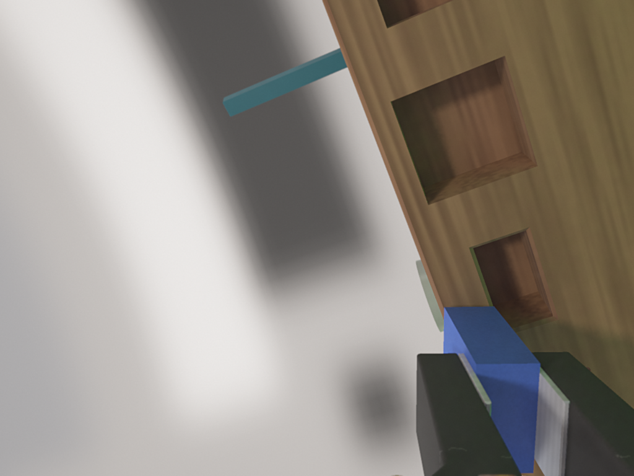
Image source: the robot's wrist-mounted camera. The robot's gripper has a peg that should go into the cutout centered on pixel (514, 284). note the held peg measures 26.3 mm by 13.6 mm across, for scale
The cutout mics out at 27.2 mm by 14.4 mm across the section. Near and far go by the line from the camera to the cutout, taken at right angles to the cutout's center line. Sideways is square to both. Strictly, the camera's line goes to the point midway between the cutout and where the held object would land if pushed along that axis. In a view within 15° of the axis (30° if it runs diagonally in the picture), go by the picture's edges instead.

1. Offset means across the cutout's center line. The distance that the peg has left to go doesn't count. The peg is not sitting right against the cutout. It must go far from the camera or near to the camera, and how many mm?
Near to the camera, by 12.8 mm.

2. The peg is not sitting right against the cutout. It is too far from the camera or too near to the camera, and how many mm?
Too far from the camera, by 12.8 mm.

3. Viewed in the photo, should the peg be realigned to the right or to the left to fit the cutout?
Right

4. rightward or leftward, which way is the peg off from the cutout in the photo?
leftward

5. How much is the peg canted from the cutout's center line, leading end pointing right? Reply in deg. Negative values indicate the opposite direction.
-7

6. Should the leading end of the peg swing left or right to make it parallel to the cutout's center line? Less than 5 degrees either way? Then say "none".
Right

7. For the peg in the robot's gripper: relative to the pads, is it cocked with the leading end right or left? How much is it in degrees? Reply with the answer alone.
0 degrees

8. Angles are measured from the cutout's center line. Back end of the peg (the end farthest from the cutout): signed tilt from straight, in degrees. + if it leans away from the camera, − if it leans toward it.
-6°

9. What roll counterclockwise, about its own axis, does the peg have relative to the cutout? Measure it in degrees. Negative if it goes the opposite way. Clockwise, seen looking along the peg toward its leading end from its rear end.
-21

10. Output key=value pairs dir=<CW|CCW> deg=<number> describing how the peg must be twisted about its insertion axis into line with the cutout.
dir=CCW deg=21
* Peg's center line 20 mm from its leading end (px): (485,384)
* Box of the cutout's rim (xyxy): [473, 231, 554, 333]
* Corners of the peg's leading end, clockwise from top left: (444,307), (494,306), (490,394), (442,395)
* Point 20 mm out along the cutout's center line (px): (533,319)
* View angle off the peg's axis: 27 degrees
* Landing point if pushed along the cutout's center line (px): (465,343)
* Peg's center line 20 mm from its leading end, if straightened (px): (479,394)
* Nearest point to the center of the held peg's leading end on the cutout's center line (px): (518,291)
